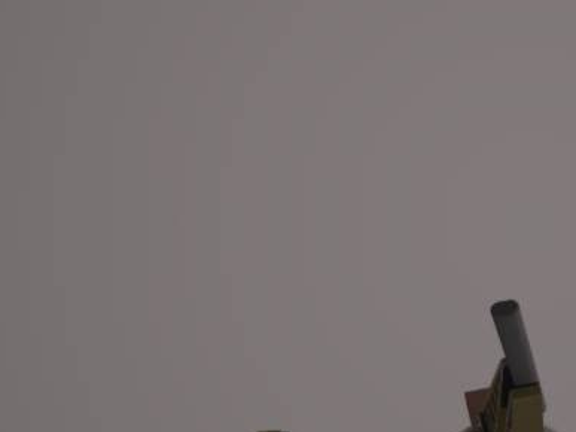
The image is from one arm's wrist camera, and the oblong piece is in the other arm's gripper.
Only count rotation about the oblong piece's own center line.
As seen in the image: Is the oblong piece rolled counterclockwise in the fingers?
No
